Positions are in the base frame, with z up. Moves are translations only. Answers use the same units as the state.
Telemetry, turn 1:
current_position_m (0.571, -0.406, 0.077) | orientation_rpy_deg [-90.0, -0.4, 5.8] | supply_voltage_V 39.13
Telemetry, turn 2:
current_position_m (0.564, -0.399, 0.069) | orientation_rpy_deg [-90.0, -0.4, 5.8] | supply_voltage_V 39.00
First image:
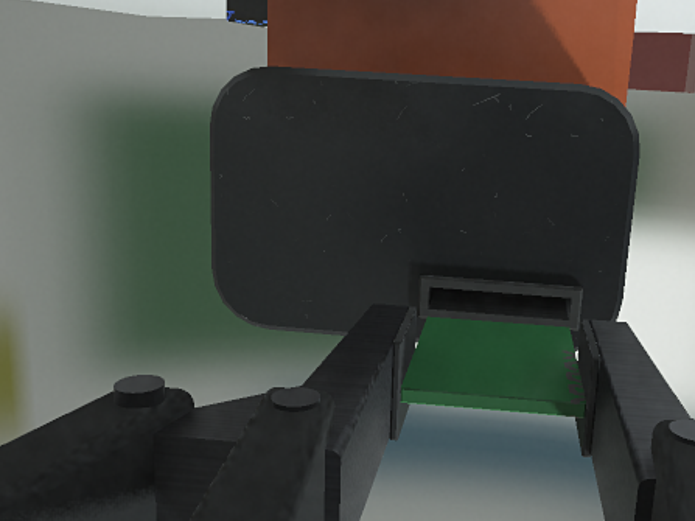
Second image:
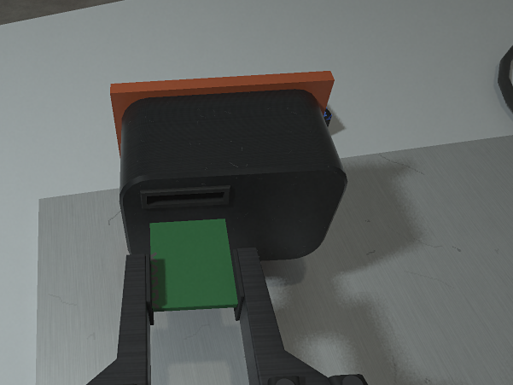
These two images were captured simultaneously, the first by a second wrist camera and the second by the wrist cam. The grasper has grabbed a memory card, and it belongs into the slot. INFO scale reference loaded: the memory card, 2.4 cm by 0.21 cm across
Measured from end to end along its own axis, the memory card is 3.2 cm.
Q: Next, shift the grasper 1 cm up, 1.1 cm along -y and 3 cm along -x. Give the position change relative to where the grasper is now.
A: (-0.030, -0.011, 0.010)

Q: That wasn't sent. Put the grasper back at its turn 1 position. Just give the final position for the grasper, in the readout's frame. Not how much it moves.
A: (0.571, -0.406, 0.077)

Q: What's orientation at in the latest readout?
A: [-90.0, -0.4, 5.8]
